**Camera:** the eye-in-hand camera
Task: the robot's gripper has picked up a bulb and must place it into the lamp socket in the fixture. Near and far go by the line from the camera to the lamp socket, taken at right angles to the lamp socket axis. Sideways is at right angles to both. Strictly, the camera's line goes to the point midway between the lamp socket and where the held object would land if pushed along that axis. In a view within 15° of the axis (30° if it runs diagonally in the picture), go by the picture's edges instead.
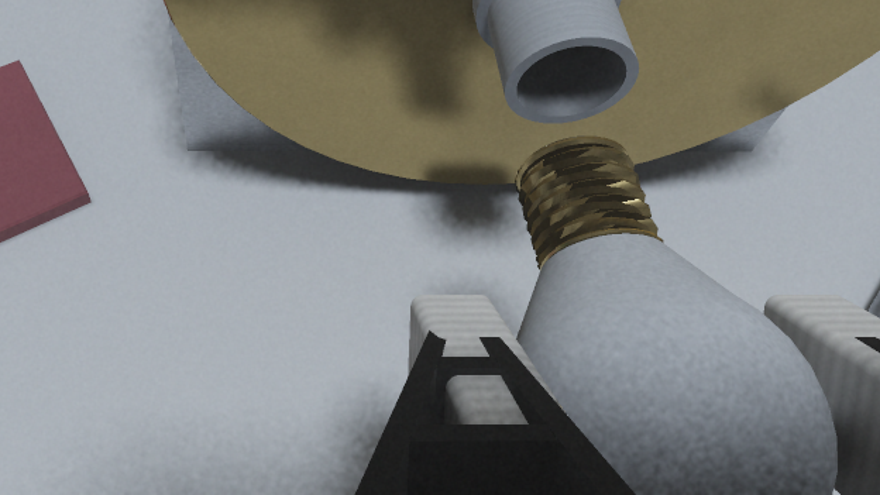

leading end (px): (570, 168)
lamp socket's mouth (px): (570, 83)
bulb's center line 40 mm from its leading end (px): (658, 437)
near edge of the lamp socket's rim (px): (561, 49)
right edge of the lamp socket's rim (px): (626, 67)
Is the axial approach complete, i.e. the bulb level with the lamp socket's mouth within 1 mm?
no
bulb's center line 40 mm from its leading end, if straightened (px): (648, 441)
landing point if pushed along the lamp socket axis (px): (543, 74)
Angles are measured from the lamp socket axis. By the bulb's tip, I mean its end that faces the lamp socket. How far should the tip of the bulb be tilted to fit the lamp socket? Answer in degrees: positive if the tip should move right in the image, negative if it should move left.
+2°
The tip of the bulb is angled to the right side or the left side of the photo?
It is angled to the left side.
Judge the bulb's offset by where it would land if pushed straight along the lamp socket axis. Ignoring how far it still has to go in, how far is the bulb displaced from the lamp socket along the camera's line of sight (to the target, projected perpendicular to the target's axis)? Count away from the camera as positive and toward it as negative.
-4.1 mm
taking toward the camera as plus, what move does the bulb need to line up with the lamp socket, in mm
-4.1 mm
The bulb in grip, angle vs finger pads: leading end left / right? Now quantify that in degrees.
left, 1°
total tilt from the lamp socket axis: 2°
